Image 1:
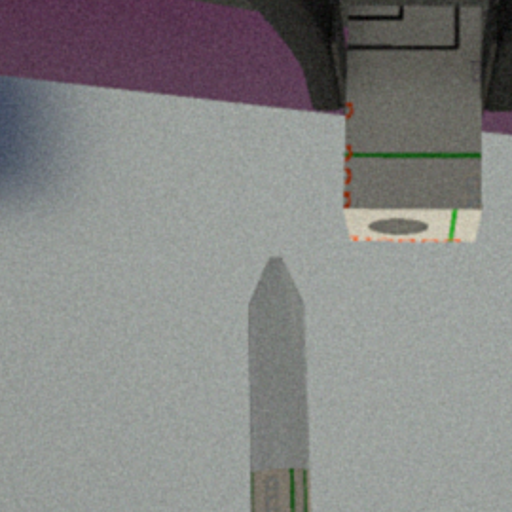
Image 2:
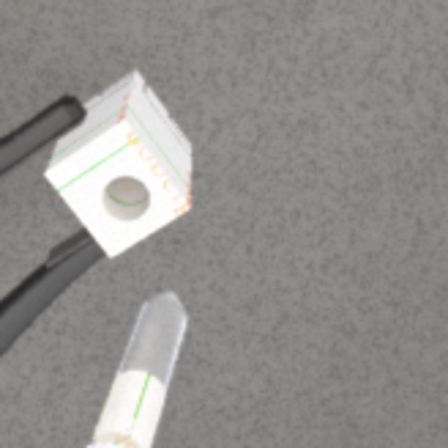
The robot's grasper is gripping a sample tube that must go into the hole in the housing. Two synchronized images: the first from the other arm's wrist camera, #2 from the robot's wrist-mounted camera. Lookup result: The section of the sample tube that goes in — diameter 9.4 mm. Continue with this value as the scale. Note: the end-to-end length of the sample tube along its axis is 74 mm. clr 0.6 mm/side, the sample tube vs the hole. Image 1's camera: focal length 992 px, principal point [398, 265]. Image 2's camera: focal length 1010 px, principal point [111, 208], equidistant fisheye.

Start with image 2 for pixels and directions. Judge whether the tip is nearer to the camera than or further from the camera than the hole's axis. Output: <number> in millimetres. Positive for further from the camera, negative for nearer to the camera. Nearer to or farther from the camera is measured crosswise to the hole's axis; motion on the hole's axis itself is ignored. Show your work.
Image 2: tip at [170, 296], hole at [126, 198]
Image 1: tip at [275, 259], hole at [398, 226]
Let g be the gap along the axis, d the offset away from image 2's camera, and s the offset to the right in image 2
s ≈ 11.3 mm
In image 2 it looks 18.4 mm out along the axis: 0.4 g + 0.91 d - 0.06 s = 18.4
In image 1 it looks 5.7 mm out along the axis: 0.96 g - 0.18 d + 0.21 s = 5.7
Solving: g = 6.8 mm, d = 18.0 mm
Answer: 18.0
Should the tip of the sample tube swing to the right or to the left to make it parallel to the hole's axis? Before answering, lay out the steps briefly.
Tip at [170, 296]
50 mm back along its center line: [122, 439]
If it were straight, that would be at [161, 442]
The difference has a component of 38.7 px to the left
At about 6.01 px/mm, that's 38.7 / 6.01 = 6.4 mm
Its tail end leans asin(6.4 / 50) = 7° that way, so its tip points to the right
Answer: left
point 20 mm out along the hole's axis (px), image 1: [397, 339]
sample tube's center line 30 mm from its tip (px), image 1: [279, 433]
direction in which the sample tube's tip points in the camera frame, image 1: [-0.06, -0.94, 0.34]
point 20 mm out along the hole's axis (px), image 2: [119, 241]
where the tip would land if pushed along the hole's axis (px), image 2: [171, 281]
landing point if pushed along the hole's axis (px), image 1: [276, 220]
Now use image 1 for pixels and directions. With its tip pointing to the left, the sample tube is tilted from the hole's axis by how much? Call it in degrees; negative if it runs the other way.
4
